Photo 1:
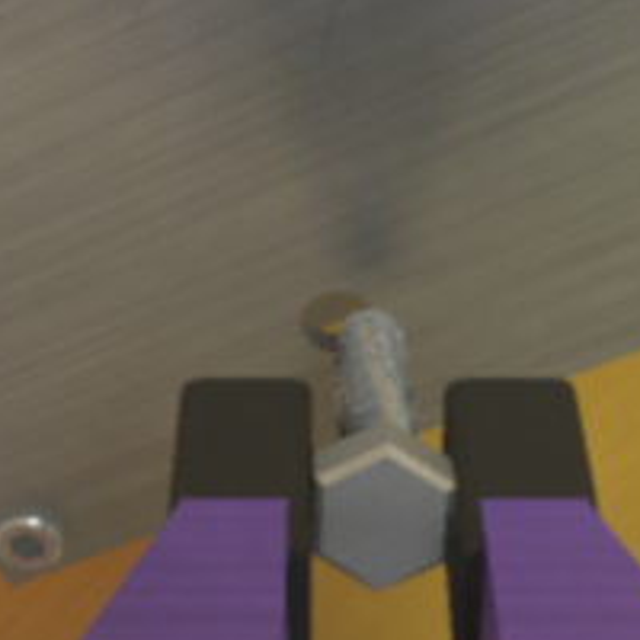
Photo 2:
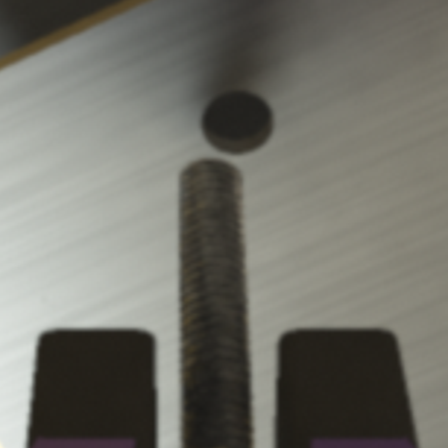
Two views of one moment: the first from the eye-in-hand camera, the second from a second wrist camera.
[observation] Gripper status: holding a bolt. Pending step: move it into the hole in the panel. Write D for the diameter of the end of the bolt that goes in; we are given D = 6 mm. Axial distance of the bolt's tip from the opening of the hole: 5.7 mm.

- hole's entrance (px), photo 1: (337, 322)
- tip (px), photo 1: (369, 341)
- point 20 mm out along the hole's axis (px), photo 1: (336, 477)
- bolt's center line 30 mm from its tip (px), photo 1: (380, 487)
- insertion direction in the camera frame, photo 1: [0.01, -0.48, 0.88]
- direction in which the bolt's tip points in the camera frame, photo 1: [0.00, -0.17, 0.99]
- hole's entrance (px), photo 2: (237, 123)
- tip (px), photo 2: (210, 177)
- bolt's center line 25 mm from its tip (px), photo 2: (216, 418)
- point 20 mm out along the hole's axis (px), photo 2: (250, 242)
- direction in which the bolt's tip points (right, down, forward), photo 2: [0.00, -0.70, 0.72]
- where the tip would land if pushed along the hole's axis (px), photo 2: (207, 145)
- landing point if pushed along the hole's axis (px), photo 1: (368, 301)
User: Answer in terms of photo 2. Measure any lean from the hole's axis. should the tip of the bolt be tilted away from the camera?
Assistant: yes
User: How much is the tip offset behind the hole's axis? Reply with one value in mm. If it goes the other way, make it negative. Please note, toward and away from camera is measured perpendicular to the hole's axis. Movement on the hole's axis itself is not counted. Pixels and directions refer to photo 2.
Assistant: +2.1
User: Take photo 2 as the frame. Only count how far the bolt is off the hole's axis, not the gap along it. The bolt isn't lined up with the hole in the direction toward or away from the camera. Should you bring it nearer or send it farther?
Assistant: Nearer
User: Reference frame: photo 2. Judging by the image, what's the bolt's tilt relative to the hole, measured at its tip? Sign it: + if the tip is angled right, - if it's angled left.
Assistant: 3°
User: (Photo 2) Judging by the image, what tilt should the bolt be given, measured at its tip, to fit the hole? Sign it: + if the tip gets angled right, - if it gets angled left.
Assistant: -3°
